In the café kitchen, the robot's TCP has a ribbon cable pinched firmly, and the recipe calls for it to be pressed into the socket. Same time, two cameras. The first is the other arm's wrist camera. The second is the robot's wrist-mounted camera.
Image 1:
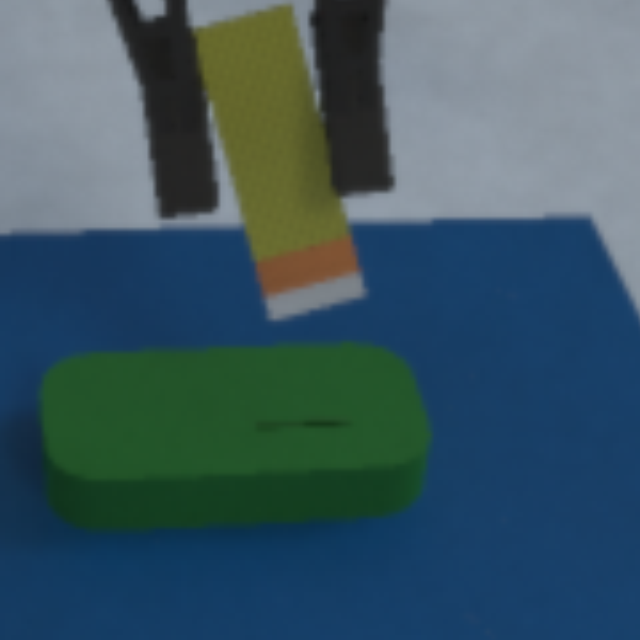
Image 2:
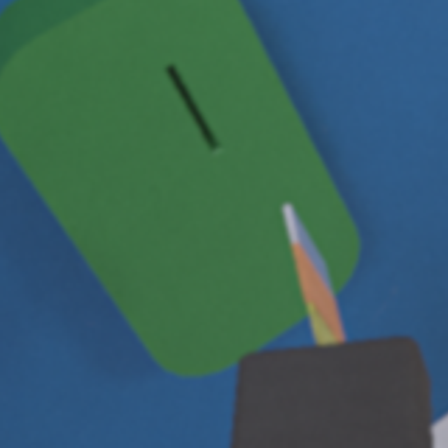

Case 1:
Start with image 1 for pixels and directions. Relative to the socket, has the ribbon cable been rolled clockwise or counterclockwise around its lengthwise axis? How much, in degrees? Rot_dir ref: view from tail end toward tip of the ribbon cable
Clockwise, 1 deg

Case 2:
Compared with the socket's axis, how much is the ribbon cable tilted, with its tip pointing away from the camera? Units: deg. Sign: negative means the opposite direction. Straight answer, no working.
-9

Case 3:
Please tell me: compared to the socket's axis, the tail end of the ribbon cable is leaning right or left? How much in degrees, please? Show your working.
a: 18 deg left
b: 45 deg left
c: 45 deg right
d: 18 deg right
Tip at (318, 307)
30 mm back along its center line: (269, 124)
If it were straight, that would be at (335, 135)
The difference has a component of 67.1 px left
At about 7.09 px/mm, that's 67.1 / 7.09 = 9.5 mm
Its tail end leans asin(9.5 / 30) = 18° that way, so its tip points right
Answer: a

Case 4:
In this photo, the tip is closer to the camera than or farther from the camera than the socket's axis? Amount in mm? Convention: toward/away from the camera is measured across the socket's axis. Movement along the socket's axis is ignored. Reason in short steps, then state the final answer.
Image 1: tip at (318, 307), socket at (303, 423)
Image 2: tip at (305, 236), socket at (193, 110)
Let g be the gap along the axis, d the offset away from image 1's camera, and s the offset to the right in image 1
s ≈ 0.5 mm
In image 1 it looks 17.4 mm out along the axis: 0.76 g + 0.65 d = 17.4
In image 2 it looks 5.2 mm across the axis (right is positive): -0.99 d + 0.15 s = 5.2
Solving: g = 27.3 mm, d = -5.2 mm
Answer: Closer, 5.2 mm
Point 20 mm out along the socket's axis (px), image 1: (313, 325)
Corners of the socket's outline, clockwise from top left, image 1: (256, 423), (348, 419), (349, 423), (257, 427)
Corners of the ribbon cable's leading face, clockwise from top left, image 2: (283, 206), (289, 204), (325, 264), (319, 266)
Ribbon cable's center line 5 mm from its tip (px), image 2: (316, 282)
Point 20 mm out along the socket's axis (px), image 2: (239, 214)
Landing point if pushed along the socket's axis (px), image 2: (231, 92)
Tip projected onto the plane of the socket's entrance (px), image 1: (304, 444)

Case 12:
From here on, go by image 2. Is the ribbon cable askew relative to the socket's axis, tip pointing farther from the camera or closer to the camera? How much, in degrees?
Closer, 17 deg

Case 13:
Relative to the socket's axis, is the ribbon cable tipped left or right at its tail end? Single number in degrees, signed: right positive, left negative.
-12
